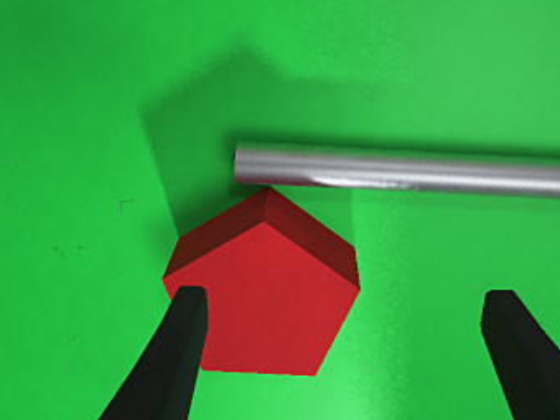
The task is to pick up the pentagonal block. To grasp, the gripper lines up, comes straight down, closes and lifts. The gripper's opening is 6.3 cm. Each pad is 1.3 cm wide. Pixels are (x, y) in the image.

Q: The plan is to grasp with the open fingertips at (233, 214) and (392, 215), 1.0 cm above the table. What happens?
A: A finger hits the pentagonal block on the way in.
